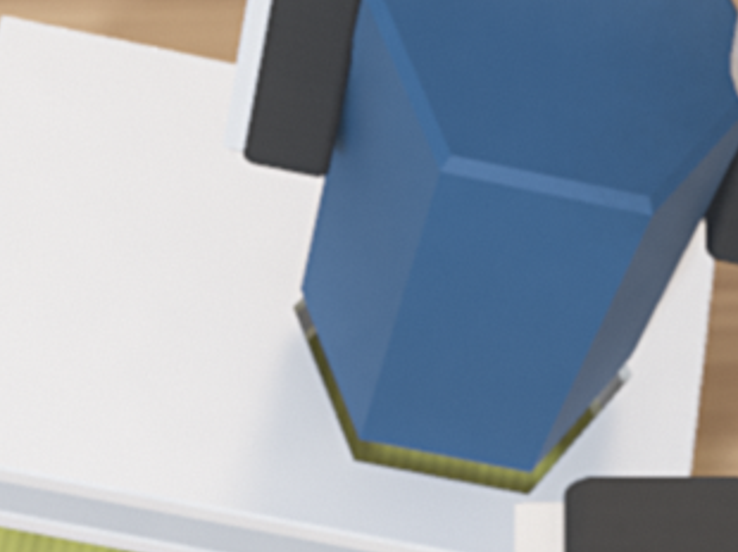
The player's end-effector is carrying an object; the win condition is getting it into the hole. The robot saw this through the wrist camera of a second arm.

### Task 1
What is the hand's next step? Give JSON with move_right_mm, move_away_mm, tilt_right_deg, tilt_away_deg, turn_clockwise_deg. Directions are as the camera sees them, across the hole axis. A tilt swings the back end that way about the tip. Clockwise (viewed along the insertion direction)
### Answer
{"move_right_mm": 0.4, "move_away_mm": -0.3, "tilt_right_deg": 0, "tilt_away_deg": 0, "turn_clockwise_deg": 0}
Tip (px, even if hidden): (465, 327)
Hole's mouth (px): (463, 341)
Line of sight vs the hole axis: 27°
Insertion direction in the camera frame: [-0.18, 0.43, 0.88]
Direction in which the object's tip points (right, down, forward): [-0.18, 0.43, 0.88]
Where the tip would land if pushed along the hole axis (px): (461, 338)
